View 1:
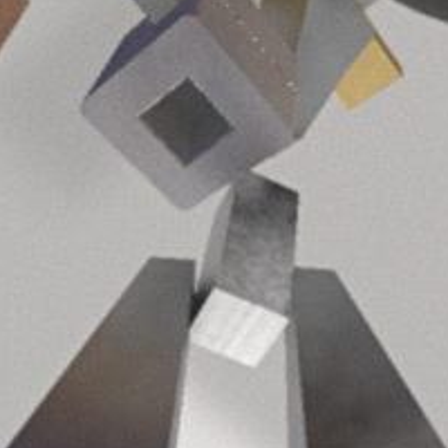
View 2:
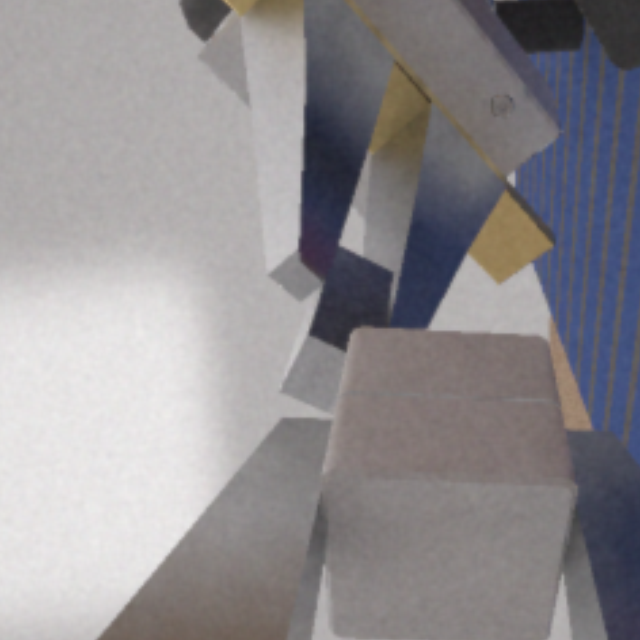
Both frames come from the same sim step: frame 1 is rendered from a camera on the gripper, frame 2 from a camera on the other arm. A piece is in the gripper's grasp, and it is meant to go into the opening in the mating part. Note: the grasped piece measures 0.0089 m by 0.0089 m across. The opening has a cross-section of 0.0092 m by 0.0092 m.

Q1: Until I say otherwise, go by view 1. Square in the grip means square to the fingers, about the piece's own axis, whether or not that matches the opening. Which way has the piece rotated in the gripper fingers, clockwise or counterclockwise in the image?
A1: Clockwise

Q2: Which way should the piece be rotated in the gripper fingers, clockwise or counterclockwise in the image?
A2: Counterclockwise

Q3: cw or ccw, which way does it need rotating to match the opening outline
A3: cw

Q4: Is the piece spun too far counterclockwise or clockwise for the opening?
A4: Counterclockwise

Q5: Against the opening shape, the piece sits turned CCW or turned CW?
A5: CCW

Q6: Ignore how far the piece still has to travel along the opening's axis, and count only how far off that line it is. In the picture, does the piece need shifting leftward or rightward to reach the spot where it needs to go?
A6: It needs shifting leftward.

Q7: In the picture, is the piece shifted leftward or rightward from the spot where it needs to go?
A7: It's shifted rightward.

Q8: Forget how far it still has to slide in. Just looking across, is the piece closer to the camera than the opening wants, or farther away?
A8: farther away

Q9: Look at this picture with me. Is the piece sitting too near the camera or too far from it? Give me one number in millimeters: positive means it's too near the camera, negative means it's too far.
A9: -7.3 mm
